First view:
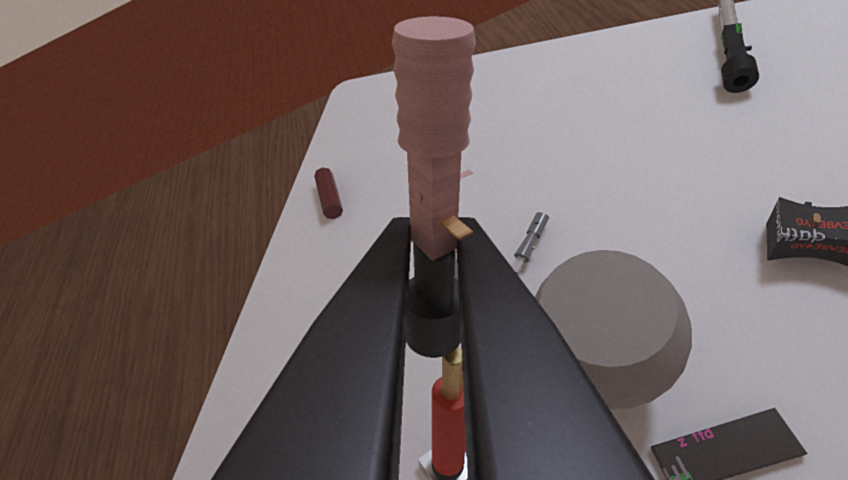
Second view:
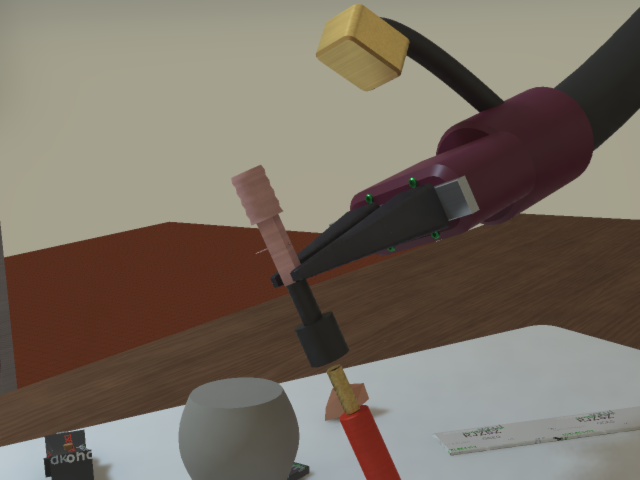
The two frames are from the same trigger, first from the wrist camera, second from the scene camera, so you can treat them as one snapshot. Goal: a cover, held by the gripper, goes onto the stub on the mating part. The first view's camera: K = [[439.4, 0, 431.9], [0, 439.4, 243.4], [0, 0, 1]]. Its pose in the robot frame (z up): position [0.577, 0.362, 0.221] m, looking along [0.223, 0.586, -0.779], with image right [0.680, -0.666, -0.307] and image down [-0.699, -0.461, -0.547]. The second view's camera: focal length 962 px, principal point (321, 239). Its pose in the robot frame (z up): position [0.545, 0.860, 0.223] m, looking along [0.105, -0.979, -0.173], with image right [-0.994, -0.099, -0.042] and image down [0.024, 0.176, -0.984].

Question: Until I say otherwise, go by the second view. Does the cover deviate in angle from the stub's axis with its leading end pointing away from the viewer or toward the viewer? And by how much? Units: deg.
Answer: 0°
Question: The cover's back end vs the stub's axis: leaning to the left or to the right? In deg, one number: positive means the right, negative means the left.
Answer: 0
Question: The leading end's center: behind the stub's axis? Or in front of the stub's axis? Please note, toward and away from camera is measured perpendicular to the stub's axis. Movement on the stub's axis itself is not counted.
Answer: in front
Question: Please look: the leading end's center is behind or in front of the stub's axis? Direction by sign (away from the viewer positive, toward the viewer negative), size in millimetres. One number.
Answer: -7.9
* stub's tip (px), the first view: (453, 355)
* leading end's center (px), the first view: (433, 333)
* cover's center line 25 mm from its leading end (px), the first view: (433, 281)
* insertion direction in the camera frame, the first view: [0.00, 0.75, 0.66]
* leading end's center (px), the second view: (330, 358)
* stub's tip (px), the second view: (333, 367)
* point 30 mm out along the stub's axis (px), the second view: (307, 310)
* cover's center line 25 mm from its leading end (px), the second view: (308, 309)
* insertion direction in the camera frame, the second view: [0.41, 0.91, 0.08]
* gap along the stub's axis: 6.1 mm
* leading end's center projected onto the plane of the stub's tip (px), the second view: (335, 370)
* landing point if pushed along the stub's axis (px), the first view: (433, 344)
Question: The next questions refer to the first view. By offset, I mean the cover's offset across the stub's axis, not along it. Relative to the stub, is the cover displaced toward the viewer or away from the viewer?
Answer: Away from the viewer
